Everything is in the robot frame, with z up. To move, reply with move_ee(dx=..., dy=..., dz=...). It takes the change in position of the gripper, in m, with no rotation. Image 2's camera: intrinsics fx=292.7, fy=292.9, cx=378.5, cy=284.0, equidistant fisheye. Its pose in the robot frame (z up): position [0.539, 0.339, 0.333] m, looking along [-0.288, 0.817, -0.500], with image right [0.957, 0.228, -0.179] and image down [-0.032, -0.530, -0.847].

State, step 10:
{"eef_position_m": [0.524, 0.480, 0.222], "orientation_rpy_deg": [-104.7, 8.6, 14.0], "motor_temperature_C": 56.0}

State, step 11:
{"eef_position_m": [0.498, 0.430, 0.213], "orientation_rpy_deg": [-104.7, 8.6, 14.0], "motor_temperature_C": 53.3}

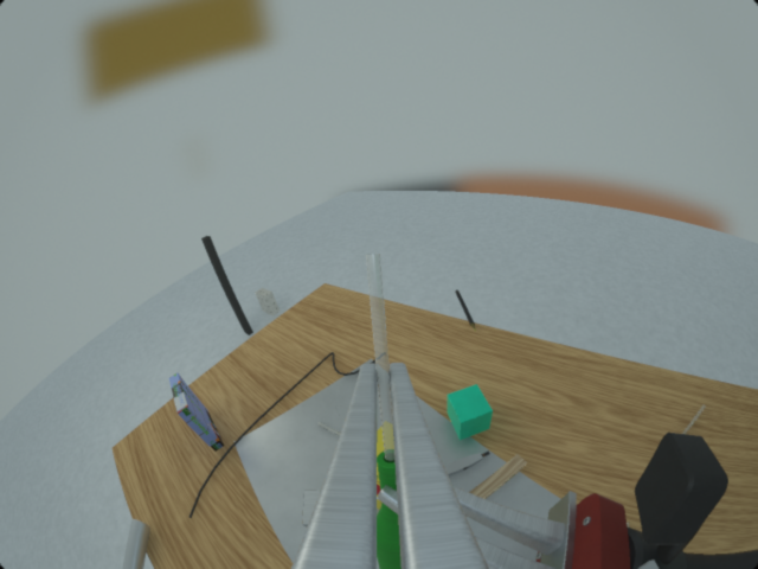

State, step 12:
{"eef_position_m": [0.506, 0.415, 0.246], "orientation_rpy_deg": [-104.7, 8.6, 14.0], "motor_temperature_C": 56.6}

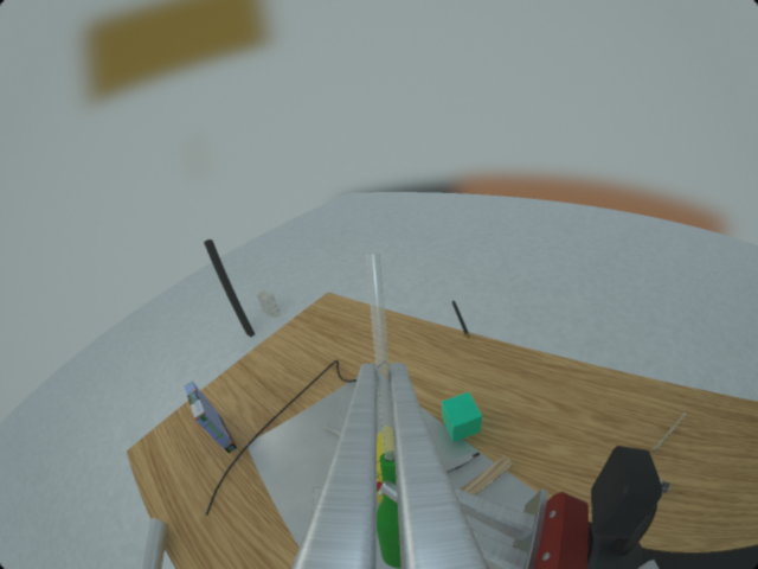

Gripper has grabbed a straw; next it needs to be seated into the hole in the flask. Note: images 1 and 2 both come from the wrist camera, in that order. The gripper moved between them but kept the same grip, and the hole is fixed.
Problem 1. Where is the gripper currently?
[0.506, 0.415, 0.246]
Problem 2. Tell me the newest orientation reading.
[-104.7, 8.6, 14.0]
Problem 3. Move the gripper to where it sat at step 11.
move_ee(dx=-0.008, dy=0.015, dz=-0.033)
